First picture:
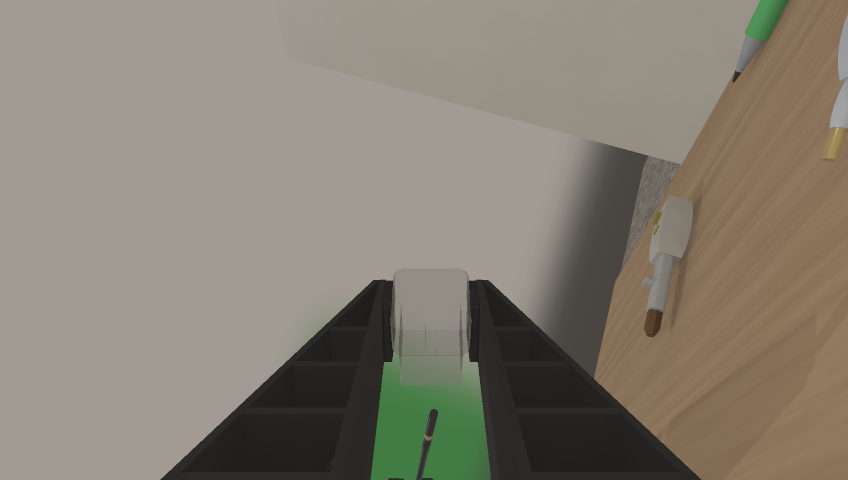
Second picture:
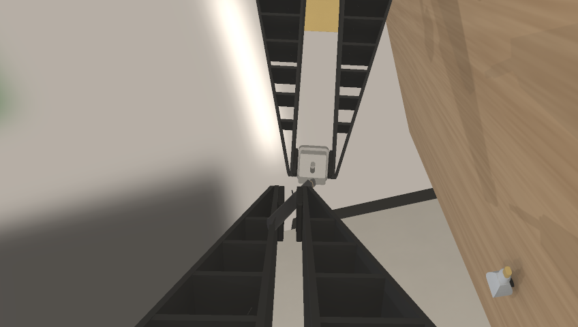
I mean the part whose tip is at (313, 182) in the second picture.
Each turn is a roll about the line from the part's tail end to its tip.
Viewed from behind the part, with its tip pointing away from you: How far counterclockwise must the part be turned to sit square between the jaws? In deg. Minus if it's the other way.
-13.2
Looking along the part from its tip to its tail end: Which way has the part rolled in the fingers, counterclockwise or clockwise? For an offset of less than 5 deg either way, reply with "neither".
Clockwise
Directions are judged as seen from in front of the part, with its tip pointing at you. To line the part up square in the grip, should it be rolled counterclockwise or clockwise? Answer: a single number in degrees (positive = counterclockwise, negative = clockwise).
13.2
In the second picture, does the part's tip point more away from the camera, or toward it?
Away
